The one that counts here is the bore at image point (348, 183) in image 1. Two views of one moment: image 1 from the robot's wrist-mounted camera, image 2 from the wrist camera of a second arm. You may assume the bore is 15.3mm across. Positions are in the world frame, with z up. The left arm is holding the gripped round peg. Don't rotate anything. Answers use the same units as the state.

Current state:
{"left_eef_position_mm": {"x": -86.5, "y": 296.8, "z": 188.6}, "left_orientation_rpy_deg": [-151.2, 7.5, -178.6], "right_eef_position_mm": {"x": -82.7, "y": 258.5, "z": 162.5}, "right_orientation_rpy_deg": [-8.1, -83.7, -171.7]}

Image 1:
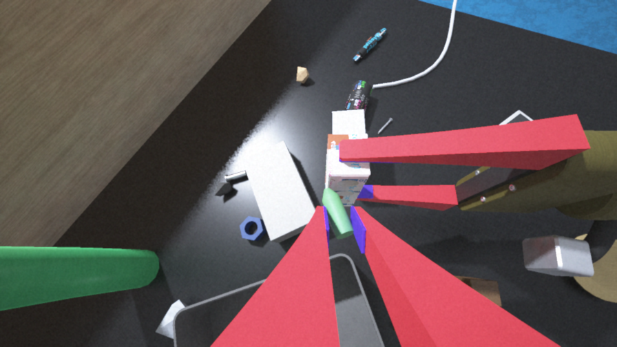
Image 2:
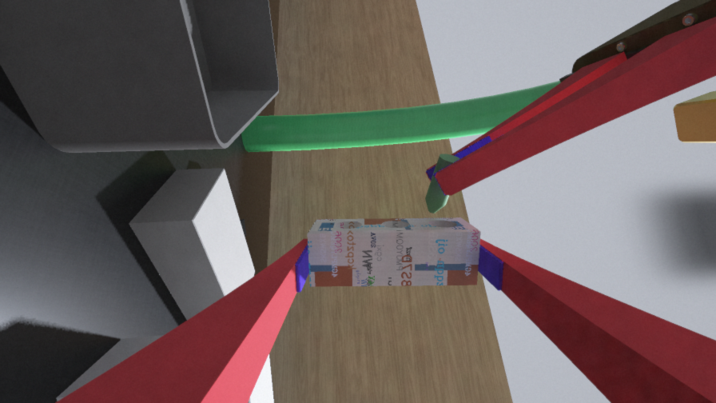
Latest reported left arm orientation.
[-151.2, 7.5, -178.6]

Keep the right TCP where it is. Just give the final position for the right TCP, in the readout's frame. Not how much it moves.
{"x": -82.7, "y": 258.5, "z": 162.5}
